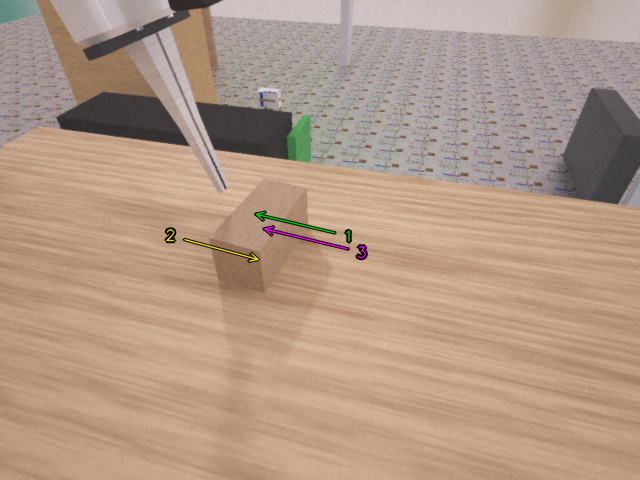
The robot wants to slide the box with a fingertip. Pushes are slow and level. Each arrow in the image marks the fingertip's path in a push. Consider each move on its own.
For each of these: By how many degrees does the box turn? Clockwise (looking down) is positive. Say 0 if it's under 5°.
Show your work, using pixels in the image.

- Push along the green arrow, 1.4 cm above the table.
Center of mass: [264, 232]
Path: [334, 232] to [256, 214]
Looking along the push, its line passes 2.7 cm right of the center of mass.
Pushing on the right turns it counterclockwise.
Answer: -54

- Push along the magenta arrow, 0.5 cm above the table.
Center of mass: [264, 232]
Path: [348, 248] to [264, 228]
Looking along the push, its line passes 2.1 cm right of the center of mass.
Pushing on the right turns it counterclockwise.
Answer: -50
